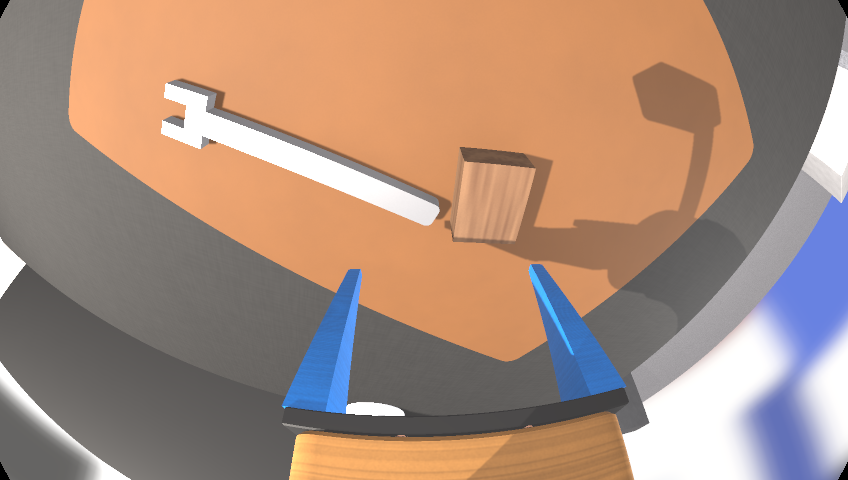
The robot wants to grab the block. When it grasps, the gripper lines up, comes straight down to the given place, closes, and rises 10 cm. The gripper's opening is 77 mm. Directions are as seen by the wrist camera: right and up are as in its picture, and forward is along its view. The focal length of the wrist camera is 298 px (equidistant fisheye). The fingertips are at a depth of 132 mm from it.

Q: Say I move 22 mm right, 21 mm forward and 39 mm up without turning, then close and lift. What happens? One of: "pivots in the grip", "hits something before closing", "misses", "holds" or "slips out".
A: holds

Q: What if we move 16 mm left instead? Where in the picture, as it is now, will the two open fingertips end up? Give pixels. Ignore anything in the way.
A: [327, 271] and [496, 267]

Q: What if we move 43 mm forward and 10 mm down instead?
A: [377, 280] and [504, 277]

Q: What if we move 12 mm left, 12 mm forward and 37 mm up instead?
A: [342, 195] and [497, 191]

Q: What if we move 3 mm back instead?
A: [360, 272] and [531, 267]

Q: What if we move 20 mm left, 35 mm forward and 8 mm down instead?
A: [339, 278] and [474, 275]

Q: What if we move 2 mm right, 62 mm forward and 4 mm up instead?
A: [383, 256] and [499, 253]

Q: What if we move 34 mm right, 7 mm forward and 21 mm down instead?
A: [435, 314] and [581, 304]

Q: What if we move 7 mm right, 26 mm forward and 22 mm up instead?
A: [384, 225] and [525, 222]
